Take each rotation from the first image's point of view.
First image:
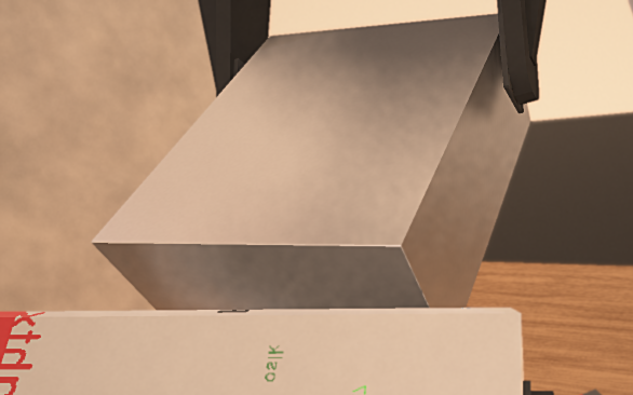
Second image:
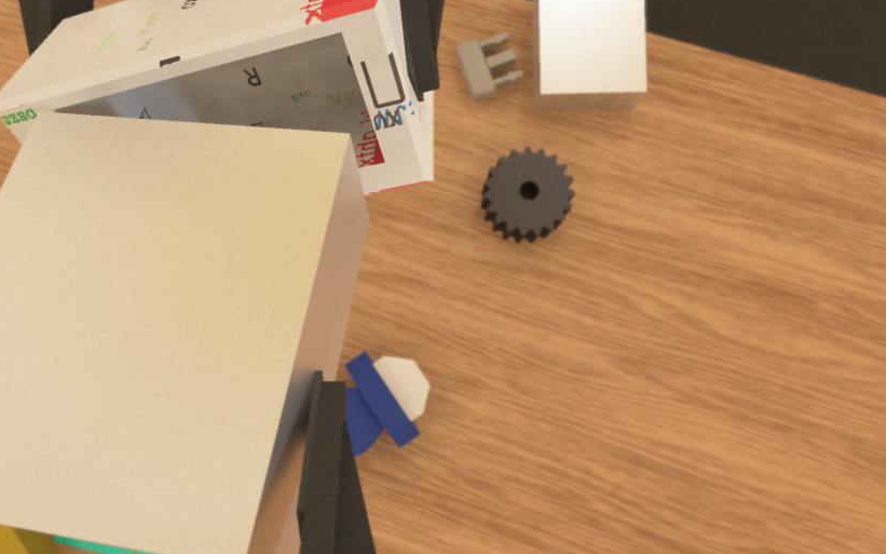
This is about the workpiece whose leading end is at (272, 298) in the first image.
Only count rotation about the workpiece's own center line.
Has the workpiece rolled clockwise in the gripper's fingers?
Yes
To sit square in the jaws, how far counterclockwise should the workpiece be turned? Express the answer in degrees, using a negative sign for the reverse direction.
7
